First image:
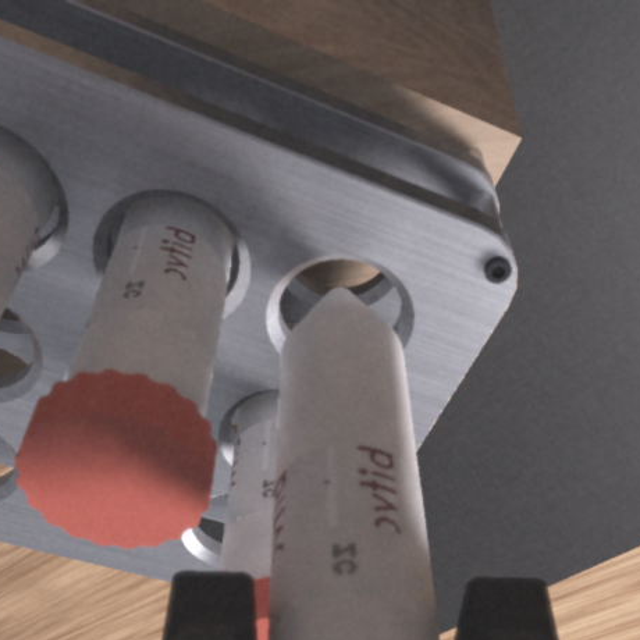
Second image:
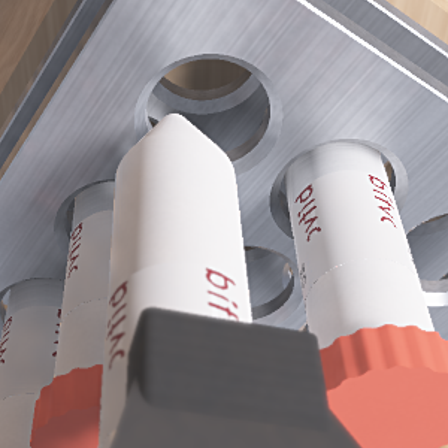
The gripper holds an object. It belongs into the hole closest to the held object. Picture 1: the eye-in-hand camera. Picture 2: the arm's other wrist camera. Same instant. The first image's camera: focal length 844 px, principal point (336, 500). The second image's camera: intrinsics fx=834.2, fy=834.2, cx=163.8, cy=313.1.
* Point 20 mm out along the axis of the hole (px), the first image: (340, 395)
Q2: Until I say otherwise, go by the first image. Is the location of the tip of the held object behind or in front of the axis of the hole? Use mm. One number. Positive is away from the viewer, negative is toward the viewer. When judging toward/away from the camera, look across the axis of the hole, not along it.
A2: -6.0
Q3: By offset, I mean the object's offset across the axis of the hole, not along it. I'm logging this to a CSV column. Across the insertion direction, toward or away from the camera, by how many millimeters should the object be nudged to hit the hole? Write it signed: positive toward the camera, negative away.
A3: -6.0
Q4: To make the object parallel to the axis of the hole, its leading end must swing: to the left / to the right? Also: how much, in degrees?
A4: Right, 1 degree
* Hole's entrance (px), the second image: (208, 122)
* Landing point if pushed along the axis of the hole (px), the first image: (339, 290)
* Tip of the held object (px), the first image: (339, 299)
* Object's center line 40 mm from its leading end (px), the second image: (177, 288)
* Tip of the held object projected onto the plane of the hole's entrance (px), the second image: (173, 116)
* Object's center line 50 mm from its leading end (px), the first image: (348, 525)
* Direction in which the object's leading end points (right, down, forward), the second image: [-0.01, -0.70, 0.71]
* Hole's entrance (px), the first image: (340, 321)
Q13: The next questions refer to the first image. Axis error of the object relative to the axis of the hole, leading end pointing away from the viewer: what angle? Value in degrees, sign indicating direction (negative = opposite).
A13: 0
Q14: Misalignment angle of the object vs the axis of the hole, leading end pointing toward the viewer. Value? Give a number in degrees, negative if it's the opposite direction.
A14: 0
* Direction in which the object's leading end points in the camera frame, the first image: [-0.02, -0.72, 0.70]
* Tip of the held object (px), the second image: (173, 125)
